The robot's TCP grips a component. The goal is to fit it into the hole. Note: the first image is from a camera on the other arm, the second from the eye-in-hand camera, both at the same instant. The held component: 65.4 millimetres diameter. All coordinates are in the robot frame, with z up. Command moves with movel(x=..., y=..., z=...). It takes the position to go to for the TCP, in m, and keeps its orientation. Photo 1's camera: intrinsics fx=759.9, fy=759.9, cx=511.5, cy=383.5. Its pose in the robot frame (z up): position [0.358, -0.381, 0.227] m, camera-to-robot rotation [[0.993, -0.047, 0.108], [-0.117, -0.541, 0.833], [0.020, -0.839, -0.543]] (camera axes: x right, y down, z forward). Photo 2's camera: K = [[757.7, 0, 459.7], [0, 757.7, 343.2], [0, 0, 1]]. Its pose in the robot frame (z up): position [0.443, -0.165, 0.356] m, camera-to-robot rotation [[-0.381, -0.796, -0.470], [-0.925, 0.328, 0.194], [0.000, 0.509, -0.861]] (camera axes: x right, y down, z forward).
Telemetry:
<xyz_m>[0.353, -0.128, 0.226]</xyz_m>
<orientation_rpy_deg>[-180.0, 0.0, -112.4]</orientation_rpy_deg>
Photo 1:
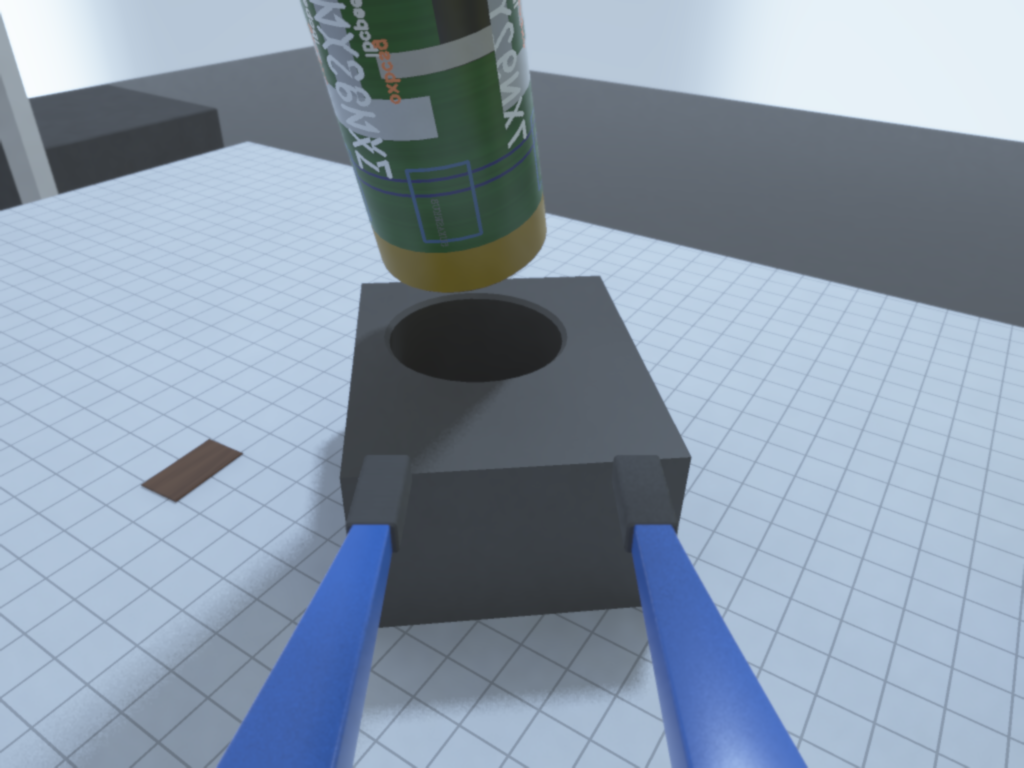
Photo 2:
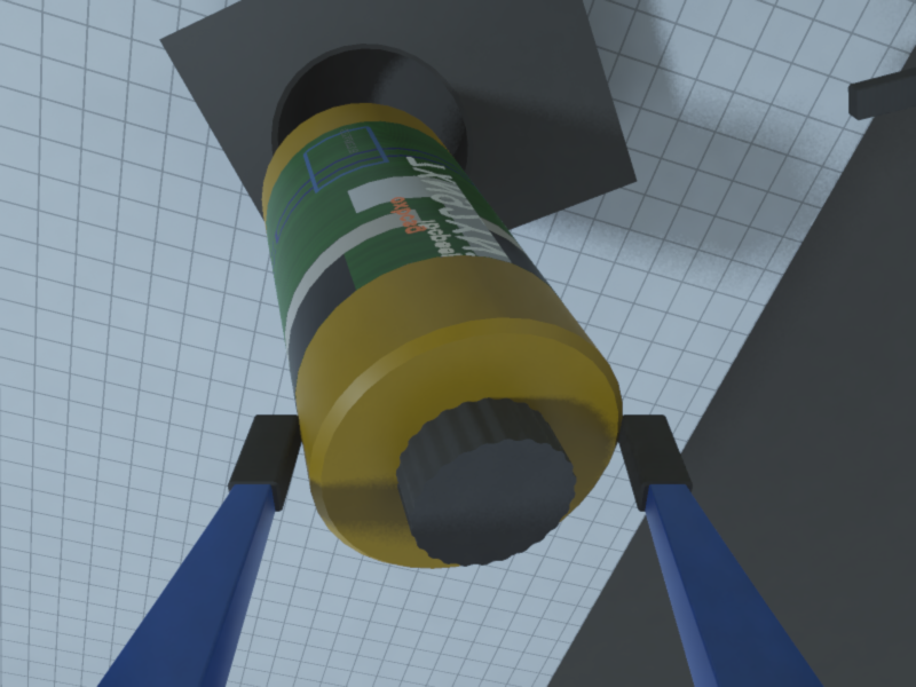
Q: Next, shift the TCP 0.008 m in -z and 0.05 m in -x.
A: movel(x=0.303, y=-0.128, z=0.218)
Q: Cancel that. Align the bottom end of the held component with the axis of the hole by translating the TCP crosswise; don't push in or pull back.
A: movel(x=0.357, y=-0.130, z=0.226)
